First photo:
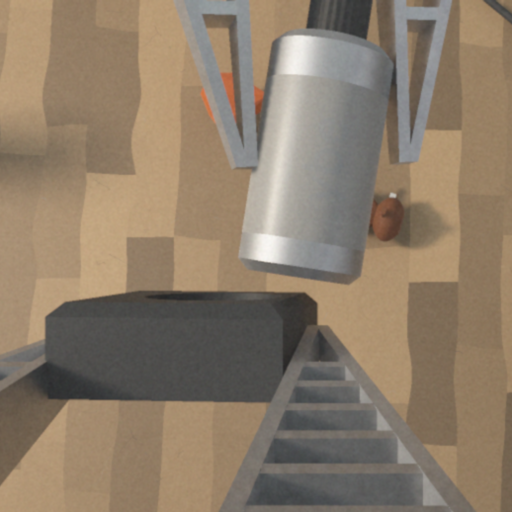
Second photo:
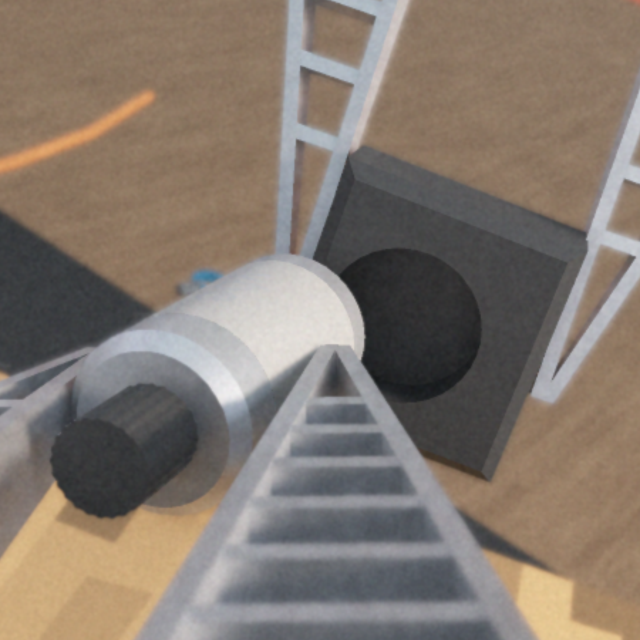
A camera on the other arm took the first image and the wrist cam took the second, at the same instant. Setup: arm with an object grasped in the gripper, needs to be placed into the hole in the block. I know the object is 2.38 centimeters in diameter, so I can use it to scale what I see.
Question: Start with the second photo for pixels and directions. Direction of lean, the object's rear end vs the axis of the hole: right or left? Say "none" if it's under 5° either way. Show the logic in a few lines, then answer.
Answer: Leading end at x=294, y=326
50 mm back along its center line: x=132, y=445
If it were straight, that would be at x=195, y=449
The difference has a component of 65.2 px left
At about 8.56 px/mm, that's 65.2 / 8.56 = 7.6 mm
Its rear end leans asin(7.6 / 50) = 9° that way, so its leading end points right
So: left

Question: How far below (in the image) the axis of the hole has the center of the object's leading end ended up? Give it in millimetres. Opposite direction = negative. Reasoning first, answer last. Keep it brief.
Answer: Leading end at x=294, y=326, hole at x=401, y=326
Gap along the axis ≈ 3.6 mm
Pushed straight in, it lands at x=299, y=319
Its miss has a component of 5.1 px up in the image
Scale that way ≈ 6.16 px/mm
Offset = 5.1 / 6.16 = 0.8 mm
So: -0.8

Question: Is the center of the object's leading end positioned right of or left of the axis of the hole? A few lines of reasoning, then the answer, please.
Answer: Leading end at x=294, y=326, hole at x=401, y=326
Gap along the axis ≈ 3.6 mm
Pushed straight in, it lands at x=299, y=319
Its miss has a component of 101.2 px left
Scale that way ≈ 6.35 px/mm
Offset = 101.2 / 6.35 = 15.9 mm
So: left

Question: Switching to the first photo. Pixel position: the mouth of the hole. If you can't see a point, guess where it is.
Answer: x=214, y=296

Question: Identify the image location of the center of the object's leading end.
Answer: x=298, y=277

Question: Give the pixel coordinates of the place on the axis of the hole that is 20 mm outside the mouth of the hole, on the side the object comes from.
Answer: x=214, y=189

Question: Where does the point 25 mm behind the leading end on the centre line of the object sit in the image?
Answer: x=318, y=149

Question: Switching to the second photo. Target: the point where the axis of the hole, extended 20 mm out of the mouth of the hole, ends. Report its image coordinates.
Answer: x=380, y=367

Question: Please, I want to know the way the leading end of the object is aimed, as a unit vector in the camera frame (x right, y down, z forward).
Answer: [0.22, -0.25, 0.94]

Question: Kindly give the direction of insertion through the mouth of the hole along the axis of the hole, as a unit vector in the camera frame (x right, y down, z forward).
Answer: [0.06, -0.26, 0.96]

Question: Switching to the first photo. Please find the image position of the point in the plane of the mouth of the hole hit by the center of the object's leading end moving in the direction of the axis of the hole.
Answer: x=298, y=295

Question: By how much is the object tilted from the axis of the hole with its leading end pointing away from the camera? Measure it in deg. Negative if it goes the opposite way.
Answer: -1

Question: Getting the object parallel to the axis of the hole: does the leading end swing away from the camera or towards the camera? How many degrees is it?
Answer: 1° away
